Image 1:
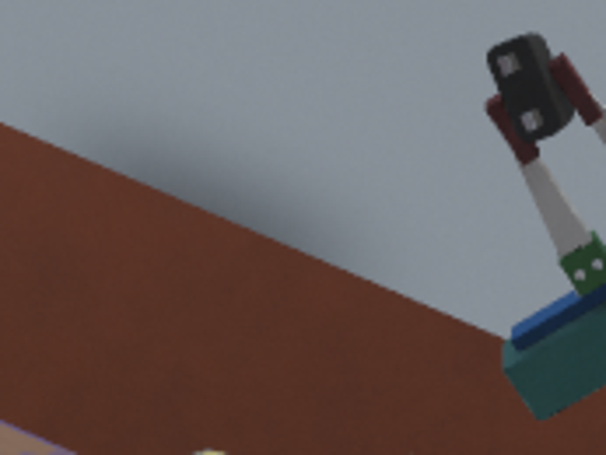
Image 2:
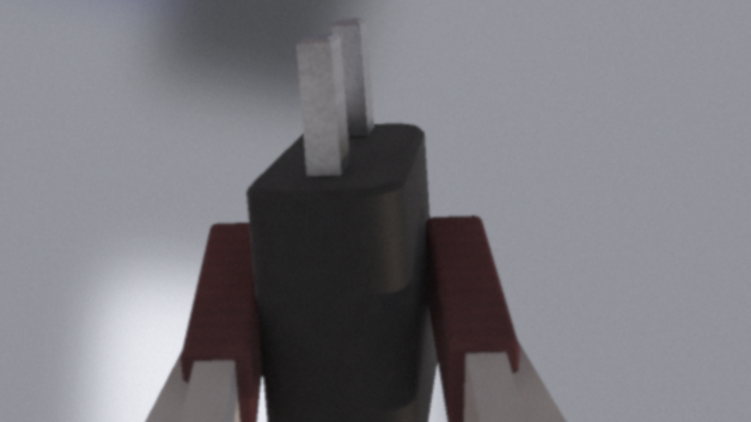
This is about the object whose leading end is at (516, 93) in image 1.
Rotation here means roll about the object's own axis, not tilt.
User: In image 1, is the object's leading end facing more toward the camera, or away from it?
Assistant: Toward

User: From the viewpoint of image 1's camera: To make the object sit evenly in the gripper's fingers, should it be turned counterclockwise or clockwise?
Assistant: Counterclockwise

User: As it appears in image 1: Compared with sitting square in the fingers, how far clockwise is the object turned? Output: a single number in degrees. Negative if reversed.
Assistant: +10.0
